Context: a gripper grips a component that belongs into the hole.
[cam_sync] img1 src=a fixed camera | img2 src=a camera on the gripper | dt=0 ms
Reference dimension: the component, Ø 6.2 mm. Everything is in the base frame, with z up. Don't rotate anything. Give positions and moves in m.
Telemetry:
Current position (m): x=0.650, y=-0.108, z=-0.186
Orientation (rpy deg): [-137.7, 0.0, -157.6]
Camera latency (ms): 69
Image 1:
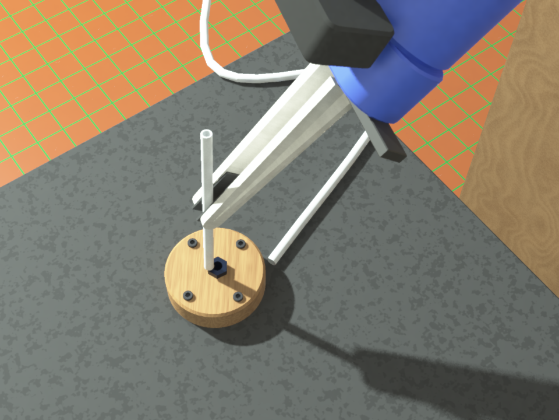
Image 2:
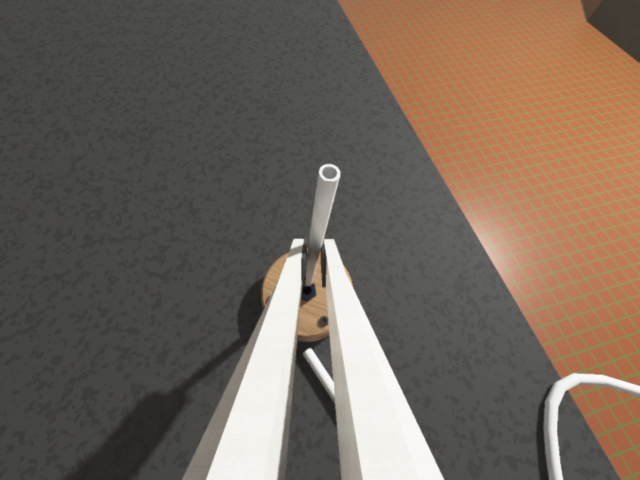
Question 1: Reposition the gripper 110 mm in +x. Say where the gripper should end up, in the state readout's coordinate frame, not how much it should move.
x=0.760, y=-0.108, z=-0.186
